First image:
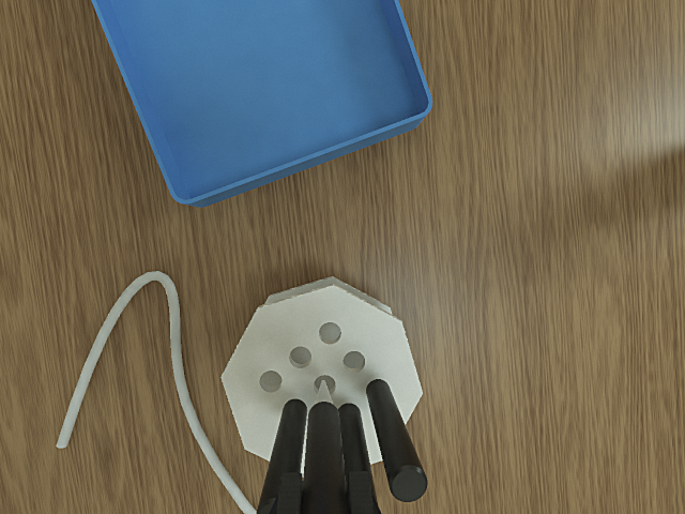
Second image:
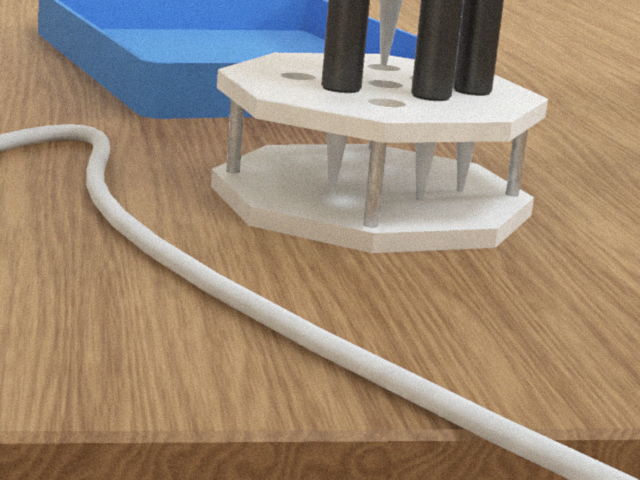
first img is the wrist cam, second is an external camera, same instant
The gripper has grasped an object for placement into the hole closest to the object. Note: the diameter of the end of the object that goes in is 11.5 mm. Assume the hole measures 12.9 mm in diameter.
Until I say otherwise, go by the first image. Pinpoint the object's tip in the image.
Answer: [323, 382]
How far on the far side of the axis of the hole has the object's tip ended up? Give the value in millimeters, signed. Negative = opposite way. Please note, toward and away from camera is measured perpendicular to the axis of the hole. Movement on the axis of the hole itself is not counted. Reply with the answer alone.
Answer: -4.8
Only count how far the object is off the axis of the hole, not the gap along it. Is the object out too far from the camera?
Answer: No
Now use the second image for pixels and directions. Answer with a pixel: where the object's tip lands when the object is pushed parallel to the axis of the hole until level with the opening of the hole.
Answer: [381, 81]
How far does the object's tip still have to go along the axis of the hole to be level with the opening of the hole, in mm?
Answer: 5.8 mm
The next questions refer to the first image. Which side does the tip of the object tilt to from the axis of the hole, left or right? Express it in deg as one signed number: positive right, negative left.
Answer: -1
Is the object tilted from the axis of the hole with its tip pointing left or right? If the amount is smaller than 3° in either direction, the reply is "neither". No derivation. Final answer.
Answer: neither
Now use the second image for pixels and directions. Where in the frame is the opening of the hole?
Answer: [385, 84]
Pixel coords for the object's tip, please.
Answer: [383, 65]
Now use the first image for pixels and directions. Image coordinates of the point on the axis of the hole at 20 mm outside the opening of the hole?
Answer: [324, 402]
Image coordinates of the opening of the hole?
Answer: [324, 385]
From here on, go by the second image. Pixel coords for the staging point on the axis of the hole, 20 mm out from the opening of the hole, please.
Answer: [391, 28]
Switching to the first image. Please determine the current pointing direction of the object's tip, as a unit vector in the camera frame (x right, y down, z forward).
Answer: [-0.06, -0.05, 1.00]
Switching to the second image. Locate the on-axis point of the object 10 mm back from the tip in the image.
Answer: [386, 37]
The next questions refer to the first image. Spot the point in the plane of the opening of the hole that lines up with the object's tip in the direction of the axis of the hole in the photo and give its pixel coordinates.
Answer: [323, 377]
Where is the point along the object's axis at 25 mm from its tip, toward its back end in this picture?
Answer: [323, 403]
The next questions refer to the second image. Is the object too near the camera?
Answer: No
